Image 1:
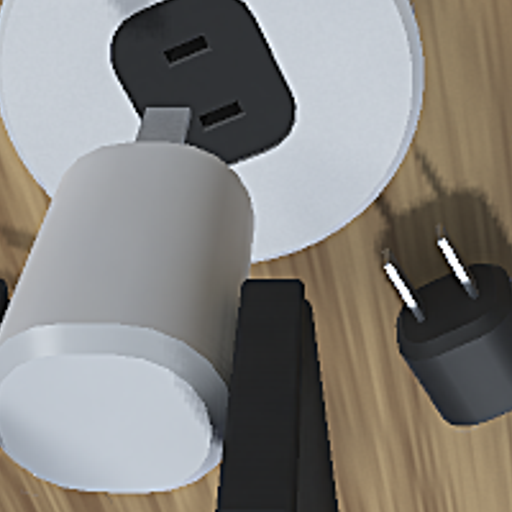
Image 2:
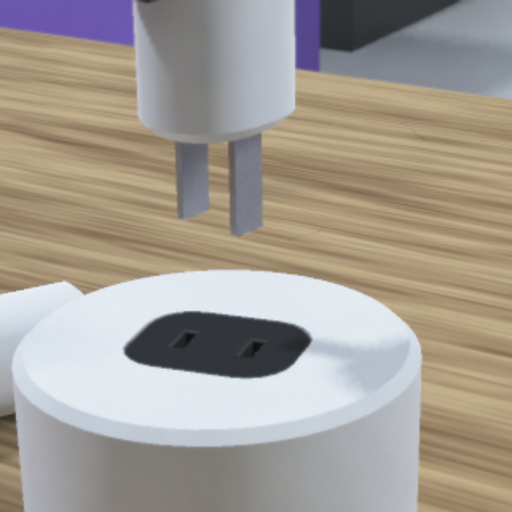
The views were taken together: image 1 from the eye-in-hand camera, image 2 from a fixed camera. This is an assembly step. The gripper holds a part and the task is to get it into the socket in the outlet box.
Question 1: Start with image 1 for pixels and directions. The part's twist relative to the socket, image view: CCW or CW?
CW
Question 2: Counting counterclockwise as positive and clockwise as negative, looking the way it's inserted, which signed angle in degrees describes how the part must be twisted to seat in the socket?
24°
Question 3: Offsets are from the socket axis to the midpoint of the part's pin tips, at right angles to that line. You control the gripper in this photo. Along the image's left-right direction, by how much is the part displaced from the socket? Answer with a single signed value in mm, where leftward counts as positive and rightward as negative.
+2 mm
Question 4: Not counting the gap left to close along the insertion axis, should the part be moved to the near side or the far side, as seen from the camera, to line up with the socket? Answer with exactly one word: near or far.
near
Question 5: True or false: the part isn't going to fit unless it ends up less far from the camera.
True
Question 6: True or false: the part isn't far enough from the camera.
False
